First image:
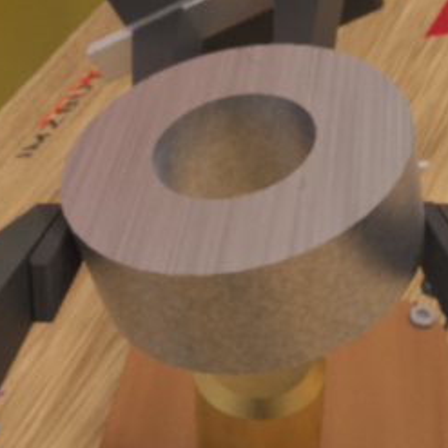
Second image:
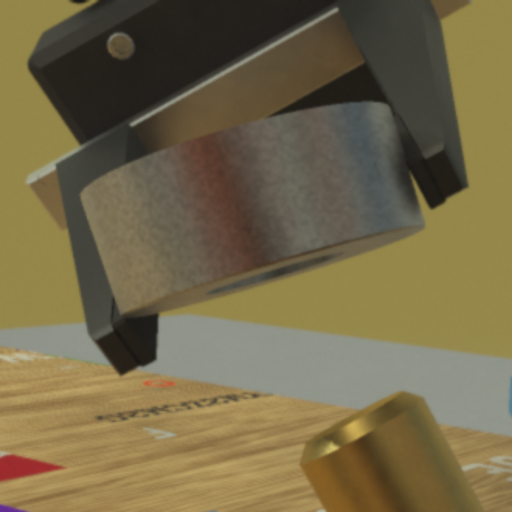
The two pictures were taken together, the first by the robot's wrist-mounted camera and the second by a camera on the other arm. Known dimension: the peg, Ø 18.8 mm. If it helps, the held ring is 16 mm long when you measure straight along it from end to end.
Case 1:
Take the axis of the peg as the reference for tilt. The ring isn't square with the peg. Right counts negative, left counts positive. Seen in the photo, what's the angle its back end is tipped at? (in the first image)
11°
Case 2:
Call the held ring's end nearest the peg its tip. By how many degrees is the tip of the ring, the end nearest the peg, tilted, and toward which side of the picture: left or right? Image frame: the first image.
11° to the right
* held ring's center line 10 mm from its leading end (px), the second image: (252, 198)
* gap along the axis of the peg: 21 mm
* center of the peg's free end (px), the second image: (354, 417)
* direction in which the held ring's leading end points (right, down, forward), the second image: [0.29, 0.95, 0.14]
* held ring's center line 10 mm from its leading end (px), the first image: (243, 181)
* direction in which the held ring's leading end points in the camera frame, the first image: [0.20, 0.79, 0.59]
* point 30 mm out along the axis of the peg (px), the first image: (261, 187)
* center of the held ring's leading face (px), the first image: (259, 241)
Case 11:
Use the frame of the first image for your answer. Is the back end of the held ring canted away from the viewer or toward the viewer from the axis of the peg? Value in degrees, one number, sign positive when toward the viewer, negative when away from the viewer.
1
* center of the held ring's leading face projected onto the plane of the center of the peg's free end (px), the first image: (258, 354)
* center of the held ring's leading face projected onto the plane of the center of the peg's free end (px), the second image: (355, 416)
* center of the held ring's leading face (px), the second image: (276, 273)
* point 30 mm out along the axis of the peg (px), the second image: (242, 214)
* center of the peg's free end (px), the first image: (259, 354)
